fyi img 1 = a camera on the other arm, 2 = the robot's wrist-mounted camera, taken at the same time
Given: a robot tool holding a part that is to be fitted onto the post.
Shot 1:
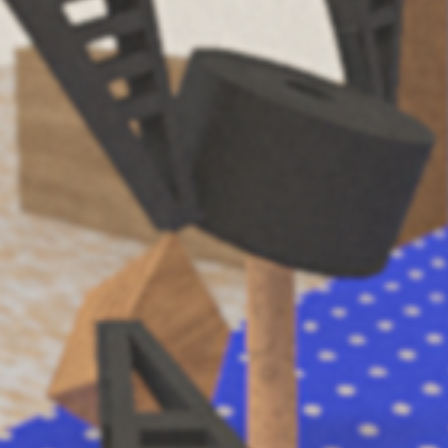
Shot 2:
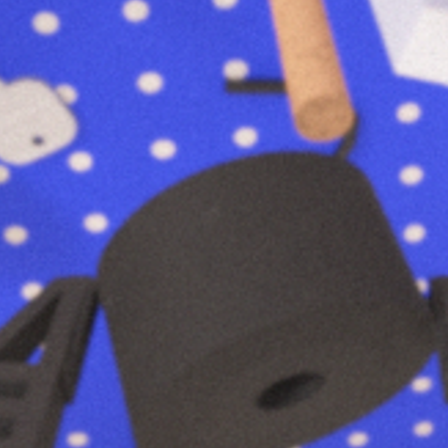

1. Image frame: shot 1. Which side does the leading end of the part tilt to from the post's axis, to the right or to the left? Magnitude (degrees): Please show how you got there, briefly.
Leading end at [263, 221]
20 mm back along its center line: [309, 95]
If it were straight, that would be at [261, 86]
The difference has a component of 48.1 px to the right
At about 7.11 px/mm, that's 48.1 / 7.11 = 6.8 mm
Its tail end leans asin(6.8 / 20) = 20° that way, so its leading end points to the left
Answer: 20° left
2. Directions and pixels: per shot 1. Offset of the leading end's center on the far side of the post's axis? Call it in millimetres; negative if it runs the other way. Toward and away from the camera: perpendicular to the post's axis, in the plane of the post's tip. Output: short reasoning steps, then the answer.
Shot 1: leading end at [263, 221], post at [270, 259]
Shot 2: leading end at [237, 237], post at [323, 118]
Let g be the gap along the axis, d the offset away from shot 1's camera, and s the offset to the right in shot 1
s ≈ -1.0 mm
In shot 1 it looks 5.4 mm out along the axis: 0.95 g + 0.31 d = 5.4
In shot 2 it looks -13.8 mm across the axis (right is positive): 0.87 d + 0.49 s = -13.8
Solving: g = 10.7 mm, d = -15.3 mm
Answer: -15.3
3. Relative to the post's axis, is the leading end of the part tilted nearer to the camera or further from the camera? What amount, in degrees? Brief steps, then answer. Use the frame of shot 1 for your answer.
If it were straight, the part would be seen about 74° from end-on
It's seen about 74° from end-on
Its tail end leans 74 - 74 = 0°
Answer: 0°
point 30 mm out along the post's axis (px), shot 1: [268, 74]
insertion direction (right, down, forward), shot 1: [0.03, 0.99, 0.10]
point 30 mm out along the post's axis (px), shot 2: [363, 291]
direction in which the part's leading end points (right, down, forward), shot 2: [-0.32, -0.69, 0.65]
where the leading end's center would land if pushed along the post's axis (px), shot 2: [231, 180]
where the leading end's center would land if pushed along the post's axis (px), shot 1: [264, 292]
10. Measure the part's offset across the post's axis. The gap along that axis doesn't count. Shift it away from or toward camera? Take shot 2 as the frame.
Toward
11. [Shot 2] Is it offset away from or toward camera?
Away
